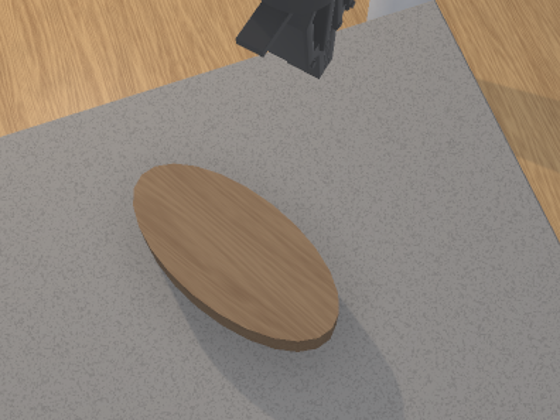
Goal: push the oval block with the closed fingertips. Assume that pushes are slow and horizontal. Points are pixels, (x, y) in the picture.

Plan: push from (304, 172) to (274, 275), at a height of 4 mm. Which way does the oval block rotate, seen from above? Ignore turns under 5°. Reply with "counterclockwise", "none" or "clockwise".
clockwise
